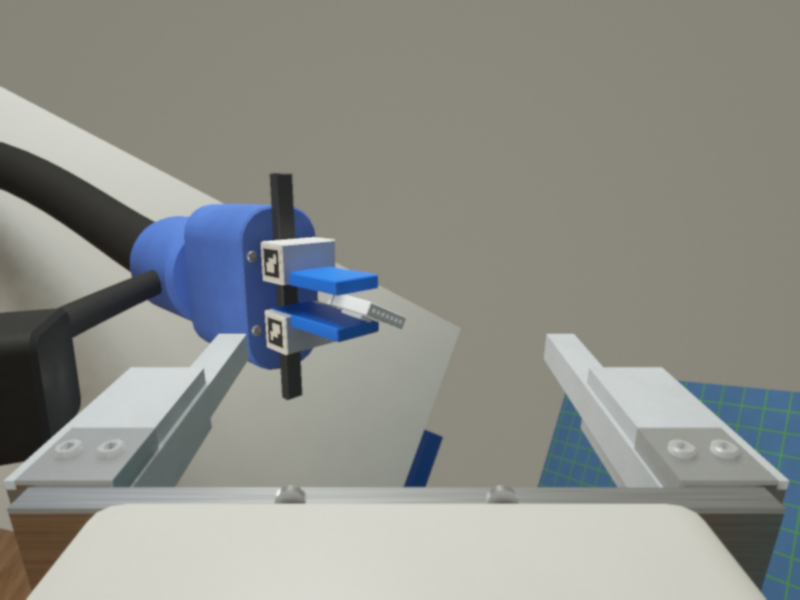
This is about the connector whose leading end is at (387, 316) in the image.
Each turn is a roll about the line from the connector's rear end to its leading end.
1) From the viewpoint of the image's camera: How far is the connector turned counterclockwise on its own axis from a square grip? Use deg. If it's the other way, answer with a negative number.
-26
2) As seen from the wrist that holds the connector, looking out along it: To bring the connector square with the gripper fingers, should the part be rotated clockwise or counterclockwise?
Clockwise
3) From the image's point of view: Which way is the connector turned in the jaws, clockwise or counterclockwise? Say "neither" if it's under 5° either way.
Clockwise
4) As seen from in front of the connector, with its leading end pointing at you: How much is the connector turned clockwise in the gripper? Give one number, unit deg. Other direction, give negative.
26
